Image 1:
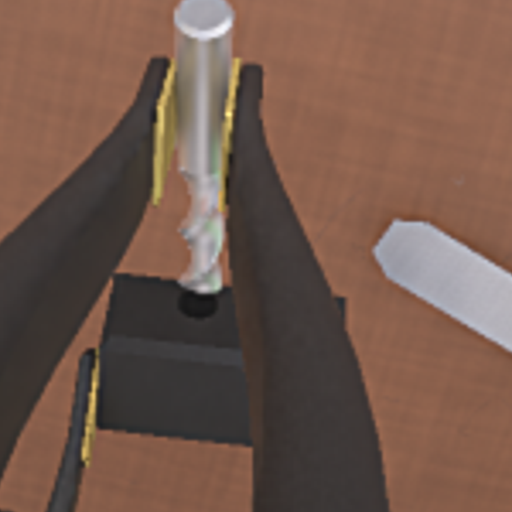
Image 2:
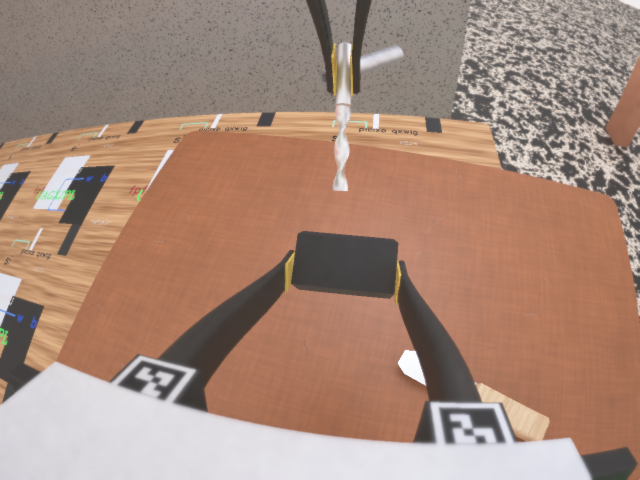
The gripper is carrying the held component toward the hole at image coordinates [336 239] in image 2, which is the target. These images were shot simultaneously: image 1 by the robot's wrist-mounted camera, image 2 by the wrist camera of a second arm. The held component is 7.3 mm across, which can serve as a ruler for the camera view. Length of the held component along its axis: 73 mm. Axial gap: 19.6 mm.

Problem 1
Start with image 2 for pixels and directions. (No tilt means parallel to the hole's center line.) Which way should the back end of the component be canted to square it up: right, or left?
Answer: It should be canted right.

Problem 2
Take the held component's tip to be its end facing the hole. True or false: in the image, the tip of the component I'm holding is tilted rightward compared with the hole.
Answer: True

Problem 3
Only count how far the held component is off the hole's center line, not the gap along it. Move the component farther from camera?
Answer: Yes

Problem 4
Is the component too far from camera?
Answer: No

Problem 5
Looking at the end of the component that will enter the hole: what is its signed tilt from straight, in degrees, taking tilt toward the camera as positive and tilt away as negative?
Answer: -20°
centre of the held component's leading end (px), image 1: (200, 283)
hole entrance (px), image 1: (197, 303)
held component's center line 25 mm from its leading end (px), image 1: (201, 210)
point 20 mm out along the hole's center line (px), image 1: (206, 225)
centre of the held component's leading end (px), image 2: (340, 190)
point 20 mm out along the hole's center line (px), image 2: (341, 201)
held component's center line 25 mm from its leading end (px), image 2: (342, 137)
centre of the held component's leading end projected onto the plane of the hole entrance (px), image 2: (335, 231)
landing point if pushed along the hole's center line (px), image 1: (191, 360)
